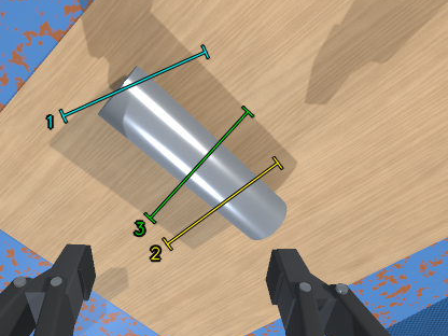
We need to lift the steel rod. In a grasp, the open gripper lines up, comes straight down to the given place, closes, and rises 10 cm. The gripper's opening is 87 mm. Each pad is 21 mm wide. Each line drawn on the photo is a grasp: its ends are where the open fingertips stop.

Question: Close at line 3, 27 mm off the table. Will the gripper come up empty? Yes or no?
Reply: Yes
